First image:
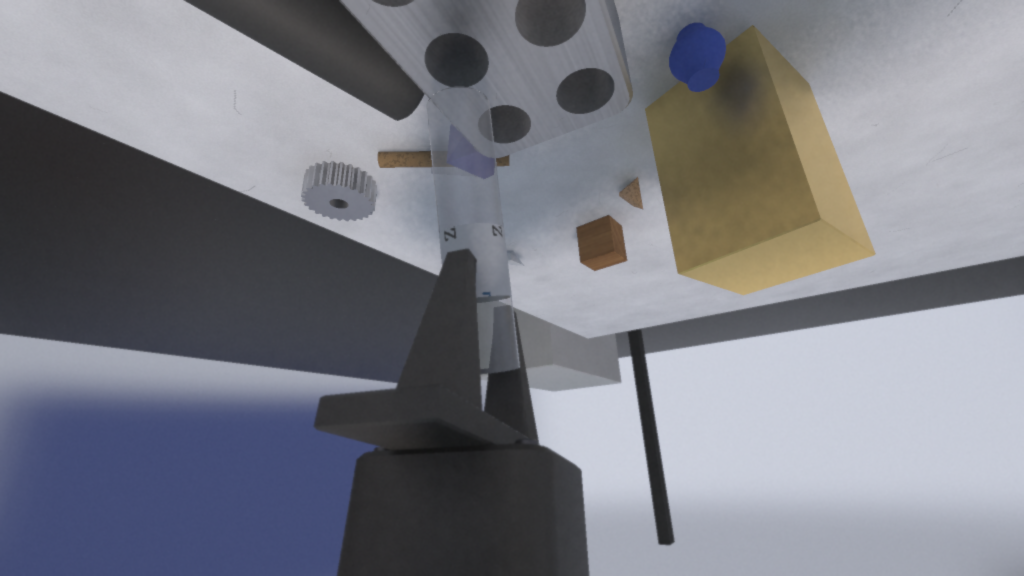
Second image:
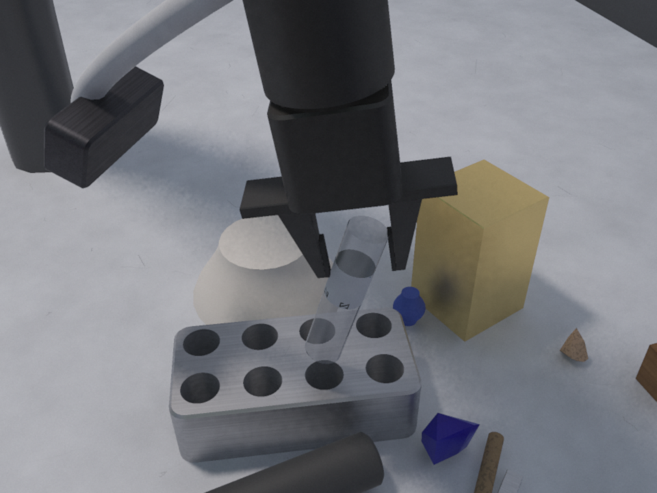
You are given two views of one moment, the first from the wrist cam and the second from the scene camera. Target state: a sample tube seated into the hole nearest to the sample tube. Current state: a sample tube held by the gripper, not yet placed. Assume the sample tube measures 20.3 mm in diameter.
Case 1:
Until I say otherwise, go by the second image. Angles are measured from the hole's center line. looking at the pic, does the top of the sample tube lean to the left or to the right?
right
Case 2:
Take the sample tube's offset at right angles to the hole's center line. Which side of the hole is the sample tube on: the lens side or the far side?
the far side
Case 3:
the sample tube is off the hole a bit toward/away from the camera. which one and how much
away, 0.8 mm
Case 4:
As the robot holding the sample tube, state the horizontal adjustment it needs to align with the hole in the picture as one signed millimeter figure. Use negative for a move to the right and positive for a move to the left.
-0.6 mm
